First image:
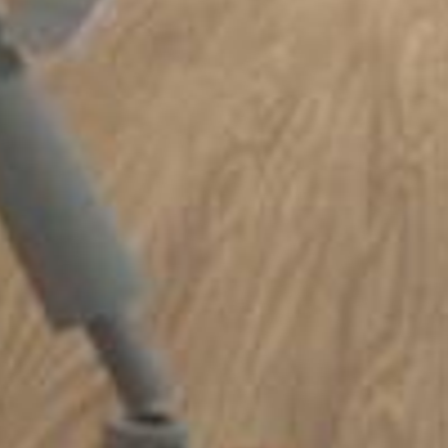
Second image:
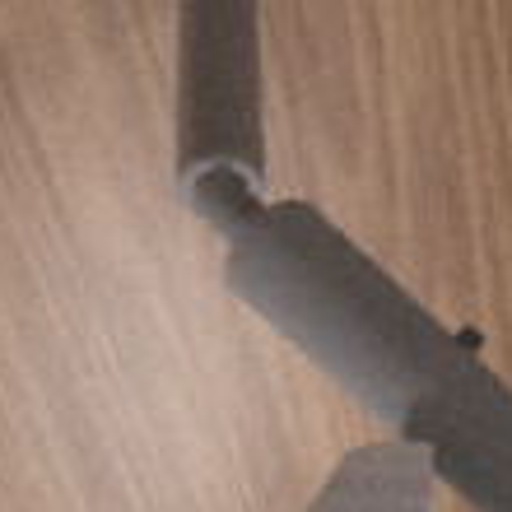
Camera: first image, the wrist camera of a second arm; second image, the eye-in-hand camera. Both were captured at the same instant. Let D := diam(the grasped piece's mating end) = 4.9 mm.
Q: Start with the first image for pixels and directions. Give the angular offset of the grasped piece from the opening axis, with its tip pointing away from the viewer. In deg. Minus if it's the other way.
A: -6

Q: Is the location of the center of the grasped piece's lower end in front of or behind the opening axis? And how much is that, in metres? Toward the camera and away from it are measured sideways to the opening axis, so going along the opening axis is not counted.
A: 0.0023 m in front

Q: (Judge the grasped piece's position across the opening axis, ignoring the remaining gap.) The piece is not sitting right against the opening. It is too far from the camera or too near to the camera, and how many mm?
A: Too near to the camera, by 2.3 mm.

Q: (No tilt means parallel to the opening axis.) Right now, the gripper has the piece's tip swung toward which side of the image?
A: Right

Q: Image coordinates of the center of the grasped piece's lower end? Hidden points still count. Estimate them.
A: (149, 401)

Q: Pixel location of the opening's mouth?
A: (145, 418)

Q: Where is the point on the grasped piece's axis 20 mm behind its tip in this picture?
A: (56, 223)

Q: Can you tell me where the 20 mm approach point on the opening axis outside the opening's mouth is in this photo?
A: (161, 225)

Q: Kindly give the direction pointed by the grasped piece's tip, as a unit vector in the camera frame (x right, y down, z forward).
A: [0.47, 0.88, 0.03]

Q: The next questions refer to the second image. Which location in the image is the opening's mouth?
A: (220, 191)

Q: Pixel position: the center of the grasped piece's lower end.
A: (211, 192)

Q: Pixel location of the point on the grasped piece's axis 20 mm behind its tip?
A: (337, 307)

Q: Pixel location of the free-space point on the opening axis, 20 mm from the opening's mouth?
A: (225, 344)

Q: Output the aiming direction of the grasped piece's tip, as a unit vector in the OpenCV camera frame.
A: [-0.65, -0.62, 0.44]

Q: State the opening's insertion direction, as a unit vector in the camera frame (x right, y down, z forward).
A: [-0.14, -0.81, 0.57]

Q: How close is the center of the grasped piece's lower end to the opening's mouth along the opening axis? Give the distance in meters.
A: 0.0025 m

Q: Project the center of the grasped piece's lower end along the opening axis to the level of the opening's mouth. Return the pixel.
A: (210, 175)

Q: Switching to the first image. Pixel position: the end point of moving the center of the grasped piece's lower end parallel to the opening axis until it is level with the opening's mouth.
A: (147, 425)
